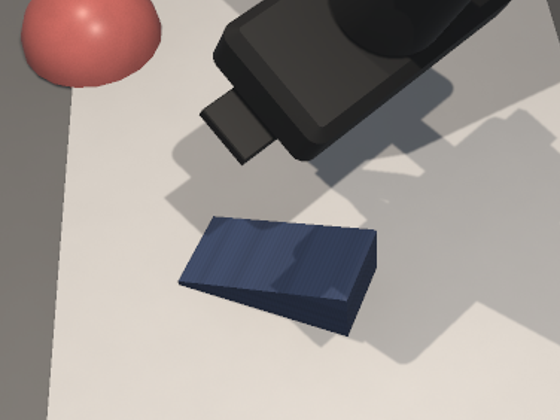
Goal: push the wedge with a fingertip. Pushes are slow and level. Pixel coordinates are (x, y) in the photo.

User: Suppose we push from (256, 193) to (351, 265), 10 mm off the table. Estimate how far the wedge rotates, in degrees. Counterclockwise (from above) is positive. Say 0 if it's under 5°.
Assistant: -17
